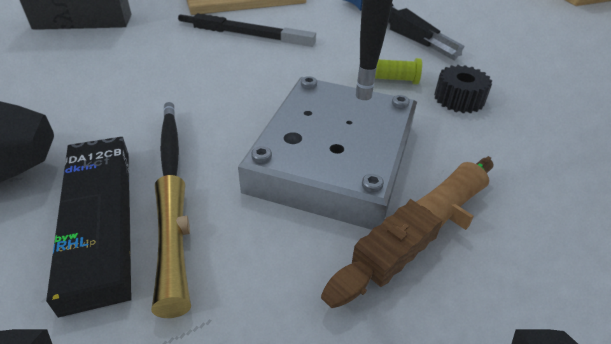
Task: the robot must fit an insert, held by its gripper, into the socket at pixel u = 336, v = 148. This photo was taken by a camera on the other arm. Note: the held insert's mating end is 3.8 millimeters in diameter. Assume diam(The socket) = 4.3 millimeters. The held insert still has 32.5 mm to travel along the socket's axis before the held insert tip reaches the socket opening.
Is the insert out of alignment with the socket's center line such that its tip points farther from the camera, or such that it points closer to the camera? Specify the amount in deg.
Closer, 3°
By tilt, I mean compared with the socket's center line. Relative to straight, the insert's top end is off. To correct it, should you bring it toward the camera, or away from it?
toward
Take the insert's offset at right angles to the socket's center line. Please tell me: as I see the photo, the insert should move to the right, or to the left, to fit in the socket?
To the left
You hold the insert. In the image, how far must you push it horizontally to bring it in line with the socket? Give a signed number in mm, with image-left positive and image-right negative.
+5.5 mm
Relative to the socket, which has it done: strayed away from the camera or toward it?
toward
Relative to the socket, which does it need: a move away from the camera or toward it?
away
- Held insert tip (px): [363, 96]
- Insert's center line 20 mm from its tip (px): [376, 9]
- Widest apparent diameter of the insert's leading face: 17 px
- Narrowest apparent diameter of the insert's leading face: 8 px
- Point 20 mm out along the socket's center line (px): [342, 94]
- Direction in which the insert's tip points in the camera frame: [-0.04, 0.76, 0.65]
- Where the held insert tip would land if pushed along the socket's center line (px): [350, 194]
